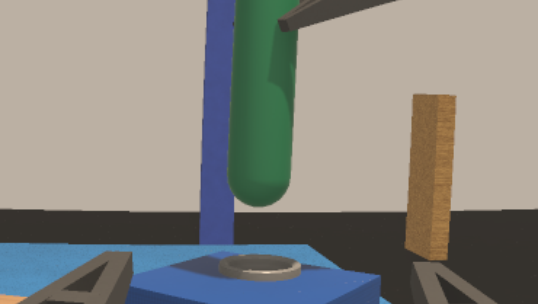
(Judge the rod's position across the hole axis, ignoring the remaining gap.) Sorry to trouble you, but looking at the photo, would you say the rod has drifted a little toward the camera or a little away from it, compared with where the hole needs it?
toward
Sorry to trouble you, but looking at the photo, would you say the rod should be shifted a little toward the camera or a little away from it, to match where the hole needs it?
away
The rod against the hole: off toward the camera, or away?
toward the camera
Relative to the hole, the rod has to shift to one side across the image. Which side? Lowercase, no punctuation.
right
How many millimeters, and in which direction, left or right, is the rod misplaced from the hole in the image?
1.6 mm, left
